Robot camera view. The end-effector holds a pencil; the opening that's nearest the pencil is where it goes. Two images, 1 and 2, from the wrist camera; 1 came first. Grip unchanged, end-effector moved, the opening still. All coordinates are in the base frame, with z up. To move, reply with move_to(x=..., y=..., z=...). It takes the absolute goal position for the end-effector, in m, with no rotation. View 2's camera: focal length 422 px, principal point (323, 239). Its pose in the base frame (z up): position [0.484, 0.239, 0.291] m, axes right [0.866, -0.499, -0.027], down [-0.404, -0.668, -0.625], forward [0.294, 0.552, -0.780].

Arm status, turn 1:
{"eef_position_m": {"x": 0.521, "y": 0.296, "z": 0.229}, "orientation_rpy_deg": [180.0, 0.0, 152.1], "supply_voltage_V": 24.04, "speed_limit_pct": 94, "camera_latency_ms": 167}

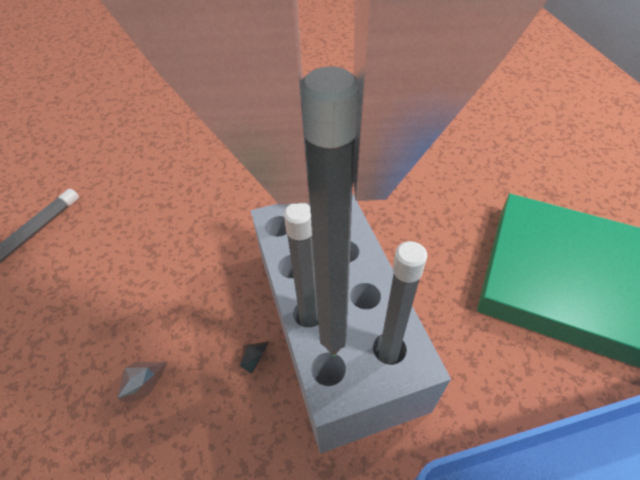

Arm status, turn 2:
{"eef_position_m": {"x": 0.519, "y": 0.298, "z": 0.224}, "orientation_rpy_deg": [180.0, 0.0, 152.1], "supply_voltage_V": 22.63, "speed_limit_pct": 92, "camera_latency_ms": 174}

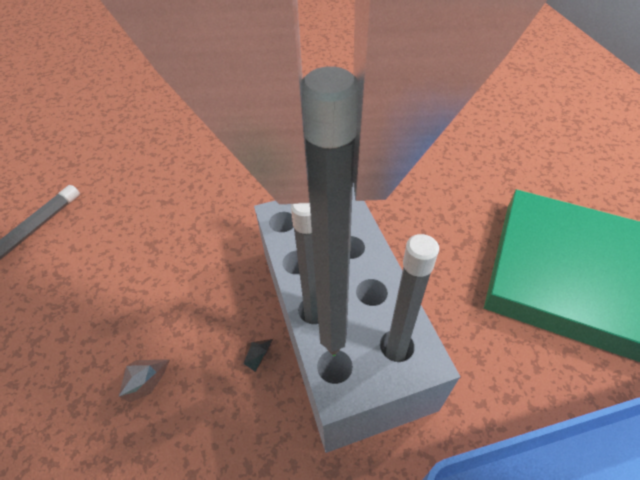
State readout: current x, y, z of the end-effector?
{"x": 0.519, "y": 0.298, "z": 0.224}

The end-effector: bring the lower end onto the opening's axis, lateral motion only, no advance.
move_to(x=0.523, y=0.304, z=0.224)
